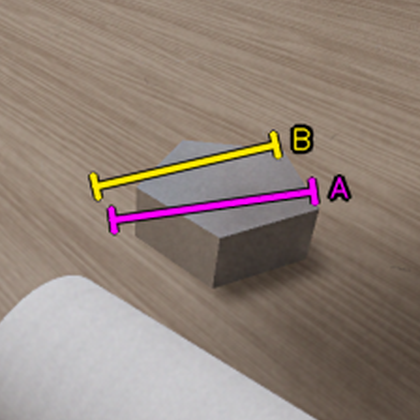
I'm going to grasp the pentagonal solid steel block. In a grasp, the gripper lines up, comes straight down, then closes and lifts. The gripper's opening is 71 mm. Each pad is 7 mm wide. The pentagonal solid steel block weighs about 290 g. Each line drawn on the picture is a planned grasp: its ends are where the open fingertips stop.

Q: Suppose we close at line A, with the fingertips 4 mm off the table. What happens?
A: It's held firmly, and lifts cleanly.
